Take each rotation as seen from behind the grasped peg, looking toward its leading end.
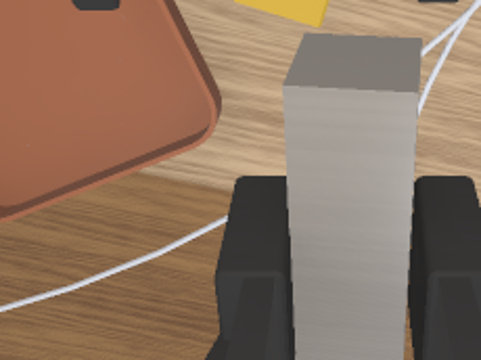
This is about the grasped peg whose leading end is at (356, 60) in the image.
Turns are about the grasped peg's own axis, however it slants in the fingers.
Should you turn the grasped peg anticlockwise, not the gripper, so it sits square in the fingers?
no

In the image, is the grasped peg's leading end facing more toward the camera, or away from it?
toward
